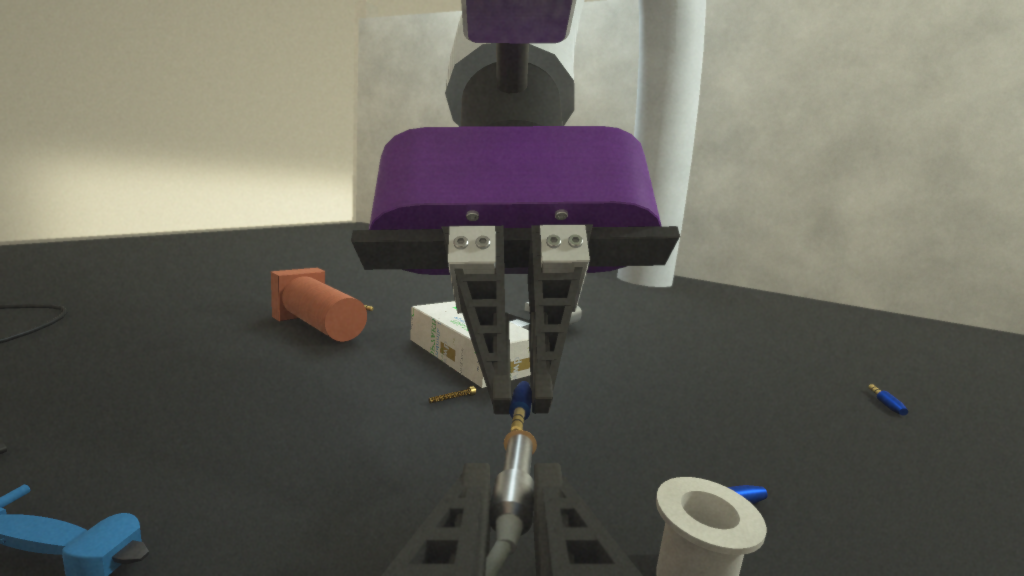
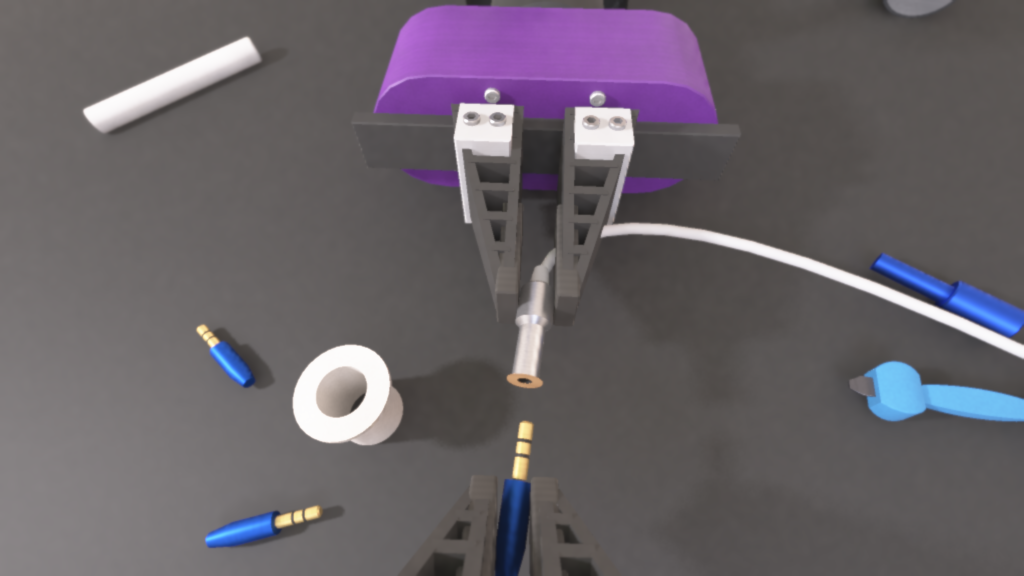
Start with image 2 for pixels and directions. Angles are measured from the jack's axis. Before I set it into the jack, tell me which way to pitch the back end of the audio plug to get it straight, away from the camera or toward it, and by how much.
Toward the camera by 6.5°

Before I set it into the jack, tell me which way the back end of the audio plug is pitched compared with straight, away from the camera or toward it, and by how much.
Away from the camera by 6.5°

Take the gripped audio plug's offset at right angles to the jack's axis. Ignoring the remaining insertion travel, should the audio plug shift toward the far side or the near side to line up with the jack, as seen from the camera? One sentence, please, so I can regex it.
It should shift toward the near side.

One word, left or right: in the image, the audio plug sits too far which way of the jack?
right

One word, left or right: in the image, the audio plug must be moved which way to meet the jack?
left

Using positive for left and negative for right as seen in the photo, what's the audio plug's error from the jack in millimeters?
-2.1 mm
